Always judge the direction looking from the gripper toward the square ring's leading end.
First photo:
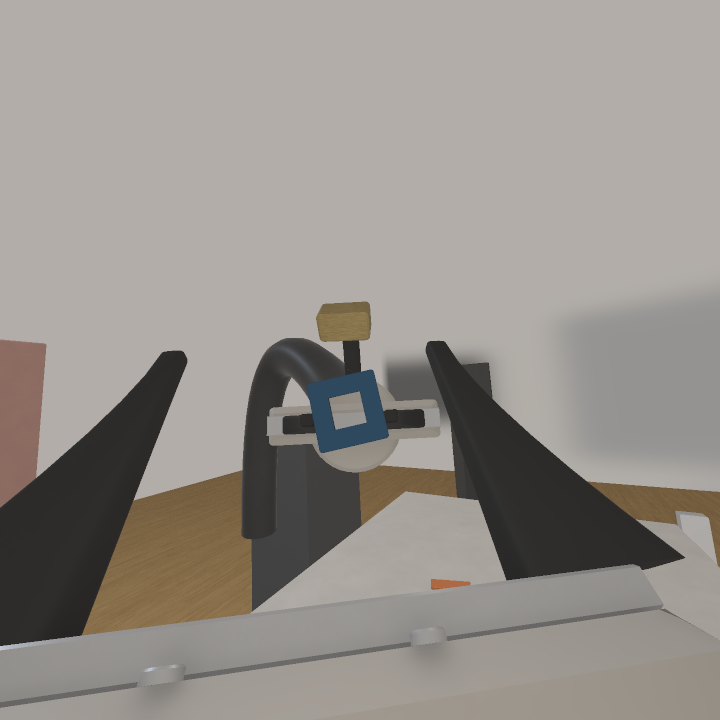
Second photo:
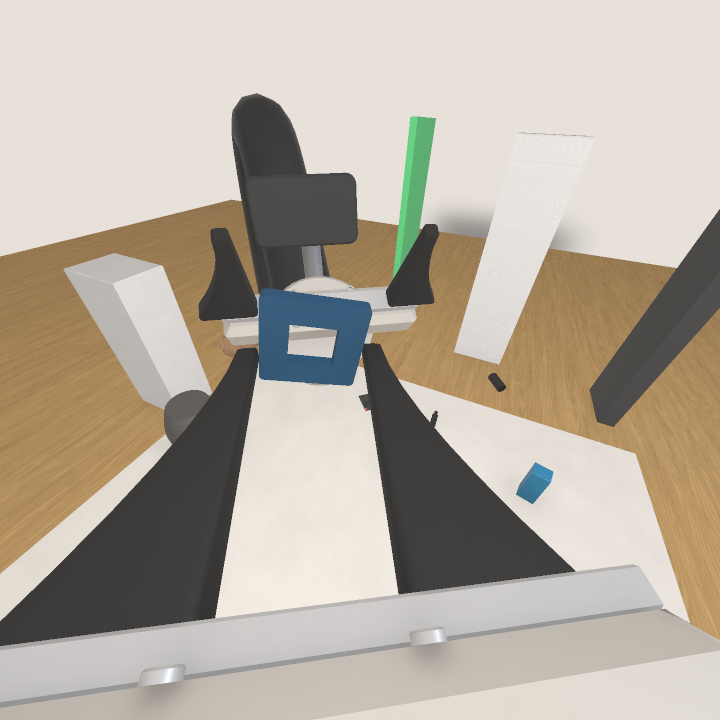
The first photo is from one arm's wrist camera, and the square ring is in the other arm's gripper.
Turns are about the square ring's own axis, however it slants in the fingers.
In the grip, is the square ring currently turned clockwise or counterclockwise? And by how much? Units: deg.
Clockwise, 10 degrees
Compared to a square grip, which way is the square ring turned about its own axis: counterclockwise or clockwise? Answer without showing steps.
Clockwise
